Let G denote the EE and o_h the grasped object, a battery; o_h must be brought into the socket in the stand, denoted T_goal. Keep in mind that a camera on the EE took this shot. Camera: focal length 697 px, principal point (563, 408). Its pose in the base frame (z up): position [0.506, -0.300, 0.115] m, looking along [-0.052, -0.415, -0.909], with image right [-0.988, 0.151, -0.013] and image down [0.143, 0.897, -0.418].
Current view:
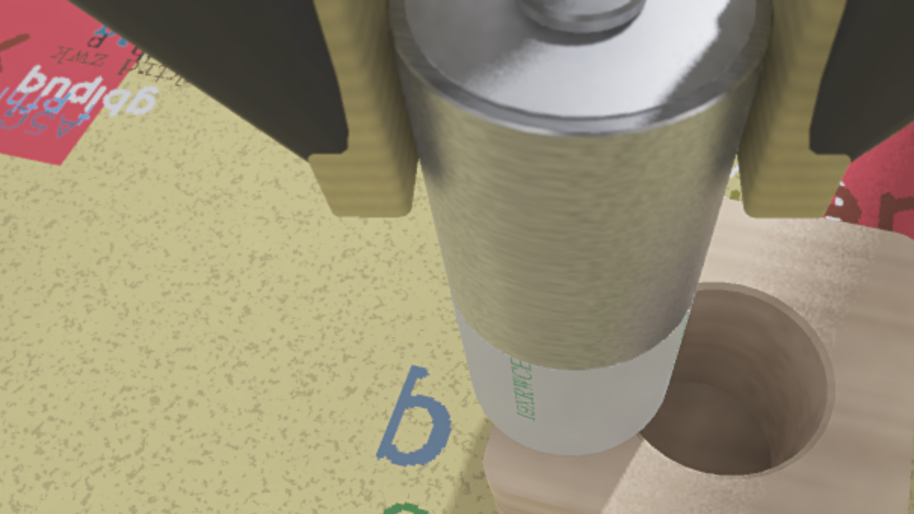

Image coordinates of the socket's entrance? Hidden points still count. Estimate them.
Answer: (722, 374)
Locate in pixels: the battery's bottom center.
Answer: (570, 365)
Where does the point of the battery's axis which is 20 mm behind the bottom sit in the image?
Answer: (572, 270)
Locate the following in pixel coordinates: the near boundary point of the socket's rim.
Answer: (707, 471)
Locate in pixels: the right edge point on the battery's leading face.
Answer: (667, 385)
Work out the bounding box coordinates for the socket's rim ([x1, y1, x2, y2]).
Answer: [618, 287, 829, 472]
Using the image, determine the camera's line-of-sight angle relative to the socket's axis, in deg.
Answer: 30°
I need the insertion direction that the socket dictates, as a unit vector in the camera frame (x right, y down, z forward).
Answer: [0.01, 0.42, 0.91]
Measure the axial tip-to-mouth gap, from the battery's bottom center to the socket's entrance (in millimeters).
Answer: 2.9 mm
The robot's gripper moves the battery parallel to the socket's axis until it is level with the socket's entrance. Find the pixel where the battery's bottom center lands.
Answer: (570, 375)
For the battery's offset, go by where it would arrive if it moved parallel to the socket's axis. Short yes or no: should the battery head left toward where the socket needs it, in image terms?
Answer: No
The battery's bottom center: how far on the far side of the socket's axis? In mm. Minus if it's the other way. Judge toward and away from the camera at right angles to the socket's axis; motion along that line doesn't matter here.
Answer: -4.7
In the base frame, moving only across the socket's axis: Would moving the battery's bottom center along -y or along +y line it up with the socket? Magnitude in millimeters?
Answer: +y, 3.1 mm
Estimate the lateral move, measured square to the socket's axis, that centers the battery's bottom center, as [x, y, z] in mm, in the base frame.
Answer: [-20.3, 3.1, 0.0]
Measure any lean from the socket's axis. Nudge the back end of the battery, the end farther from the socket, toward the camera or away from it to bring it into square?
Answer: Toward the camera
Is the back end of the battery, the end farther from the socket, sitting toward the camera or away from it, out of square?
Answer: Away from it
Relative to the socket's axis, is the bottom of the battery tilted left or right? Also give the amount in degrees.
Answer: left, 1°
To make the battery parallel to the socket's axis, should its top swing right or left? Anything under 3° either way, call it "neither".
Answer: neither
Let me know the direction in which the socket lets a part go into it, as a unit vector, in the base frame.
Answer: [0.00, 0.00, -1.00]
